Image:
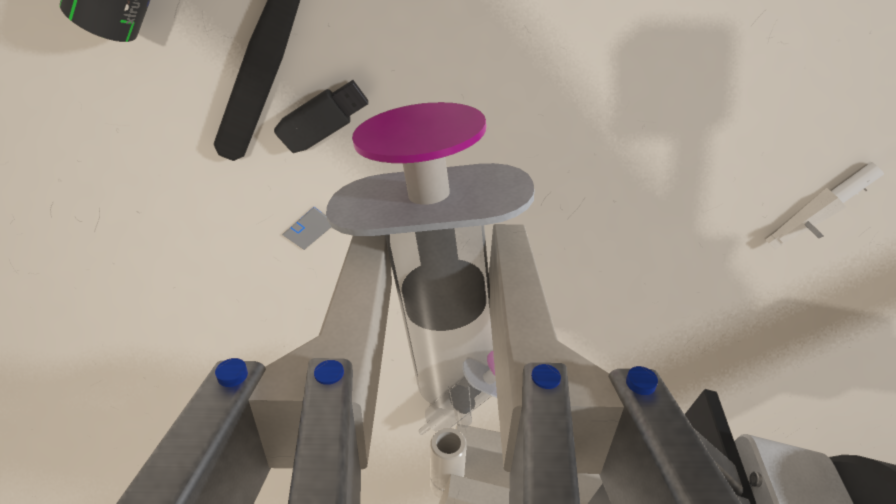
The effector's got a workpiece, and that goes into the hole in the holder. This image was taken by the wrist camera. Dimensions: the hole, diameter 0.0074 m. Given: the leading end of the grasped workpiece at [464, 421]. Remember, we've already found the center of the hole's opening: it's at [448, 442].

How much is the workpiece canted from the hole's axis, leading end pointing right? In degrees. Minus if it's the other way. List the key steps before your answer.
Leading end at [464, 421]
50 mm back along its center line: [443, 284]
If it were straight, that would be at [473, 289]
The difference has a component of 31.0 px left
At about 4.29 px/mm, that's 31.0 / 4.29 = 7.2 mm
Its tail end leans asin(7.2 / 50) = 8° that way, so its leading end points right
Answer: 8
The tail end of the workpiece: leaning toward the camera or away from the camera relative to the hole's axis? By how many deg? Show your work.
If it were straight, the workpiece would be seen about 36° from end-on
It's seen about 38° from end-on
Its tail end leans 38 - 36 = 2° away from the camera, so its leading end points toward the camera
Answer: Away, 2 deg
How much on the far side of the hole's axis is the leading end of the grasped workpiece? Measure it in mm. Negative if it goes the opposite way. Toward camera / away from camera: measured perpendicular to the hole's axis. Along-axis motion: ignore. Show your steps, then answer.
Leading end at [464, 421], hole at [448, 442]
Gap along the axis ≈ 10.5 mm
Pushed straight in, it lands at [462, 442]
Its miss has a component of 1.2 px away from the camera
Scale that way ≈ 2.95 px/mm
Offset = 1.2 / 2.95 = 0.4 mm
Answer: 0.4
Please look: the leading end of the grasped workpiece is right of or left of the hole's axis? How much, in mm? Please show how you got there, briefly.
Leading end at [464, 421], hole at [448, 442]
Gap along the axis ≈ 10.5 mm
Pushed straight in, it lands at [462, 442]
Its miss has a component of 14.0 px right
Scale that way ≈ 3.36 px/mm
Offset = 14.0 / 3.36 = 4.2 mm
Answer: Right, 4.2 mm
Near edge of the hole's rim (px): [447, 453]
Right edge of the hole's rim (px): [461, 443]
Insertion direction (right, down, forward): [-0.03, 0.80, 0.60]
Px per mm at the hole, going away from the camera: 3.0
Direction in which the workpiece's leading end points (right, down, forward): [0.12, 0.82, 0.56]
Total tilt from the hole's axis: 9 deg
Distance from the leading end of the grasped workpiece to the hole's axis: 4.2 mm
